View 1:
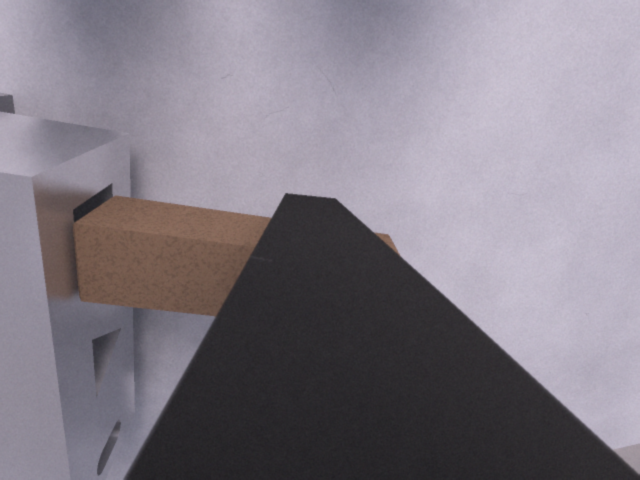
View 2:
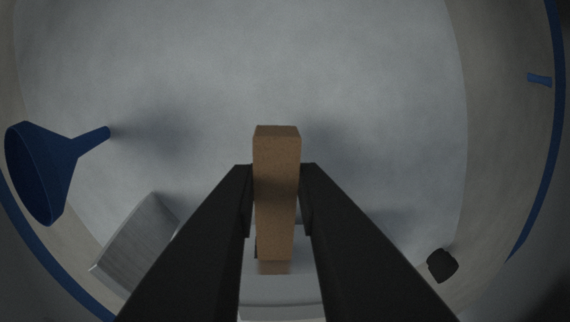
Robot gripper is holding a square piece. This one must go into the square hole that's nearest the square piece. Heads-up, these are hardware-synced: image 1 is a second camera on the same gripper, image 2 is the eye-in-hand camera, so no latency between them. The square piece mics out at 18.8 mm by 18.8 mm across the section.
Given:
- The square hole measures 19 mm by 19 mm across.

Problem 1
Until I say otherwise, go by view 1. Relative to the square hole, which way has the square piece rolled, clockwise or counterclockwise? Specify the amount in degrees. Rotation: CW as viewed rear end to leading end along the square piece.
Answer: clockwise, 0.9°
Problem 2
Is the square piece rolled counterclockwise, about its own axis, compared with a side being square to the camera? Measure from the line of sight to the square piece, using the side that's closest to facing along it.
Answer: yes
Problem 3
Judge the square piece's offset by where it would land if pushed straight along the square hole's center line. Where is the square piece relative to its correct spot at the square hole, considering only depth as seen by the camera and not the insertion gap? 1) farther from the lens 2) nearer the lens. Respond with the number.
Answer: 2
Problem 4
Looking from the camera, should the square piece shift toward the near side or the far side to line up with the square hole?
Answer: Far side
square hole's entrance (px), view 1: (96, 232)
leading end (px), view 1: (95, 245)
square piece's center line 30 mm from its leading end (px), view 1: (226, 261)
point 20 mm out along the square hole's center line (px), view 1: (184, 244)
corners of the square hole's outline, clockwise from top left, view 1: (72, 209), (112, 182), (115, 250), (79, 288)
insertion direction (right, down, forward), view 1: [-0.98, -0.14, -0.14]
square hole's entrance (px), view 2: (270, 247)
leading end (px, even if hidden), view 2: (274, 248)
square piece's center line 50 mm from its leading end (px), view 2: (275, 175)
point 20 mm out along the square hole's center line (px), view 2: (270, 222)
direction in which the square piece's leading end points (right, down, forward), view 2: [-0.04, 0.91, 0.41]
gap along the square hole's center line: 0.6 mm
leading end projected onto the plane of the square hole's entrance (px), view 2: (274, 249)
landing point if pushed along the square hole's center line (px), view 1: (93, 244)
